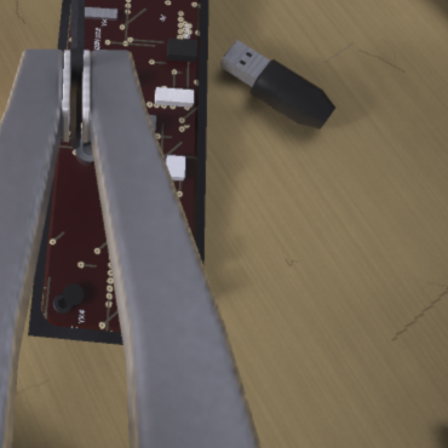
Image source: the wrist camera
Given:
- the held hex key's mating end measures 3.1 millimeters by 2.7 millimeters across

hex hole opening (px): (89, 147)
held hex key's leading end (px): (75, 144)
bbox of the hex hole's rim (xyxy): [83, 141, 96, 153]
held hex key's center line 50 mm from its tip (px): (77, 63)
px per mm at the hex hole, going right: 3.6
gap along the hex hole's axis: 1.7 mm
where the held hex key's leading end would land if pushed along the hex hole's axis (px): (75, 145)
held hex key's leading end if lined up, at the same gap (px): (89, 145)
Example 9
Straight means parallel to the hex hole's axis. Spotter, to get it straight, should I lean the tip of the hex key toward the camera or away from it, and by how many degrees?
Away from the camera, 2.7°
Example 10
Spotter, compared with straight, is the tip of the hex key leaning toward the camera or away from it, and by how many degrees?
Toward the camera, 2.7°
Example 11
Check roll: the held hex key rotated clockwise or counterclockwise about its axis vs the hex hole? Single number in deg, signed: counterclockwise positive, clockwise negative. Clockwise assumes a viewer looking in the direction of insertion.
3.9
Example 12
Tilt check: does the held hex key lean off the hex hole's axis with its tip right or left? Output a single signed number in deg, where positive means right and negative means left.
-0.3
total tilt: 2.7°
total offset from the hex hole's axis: 3.9 mm
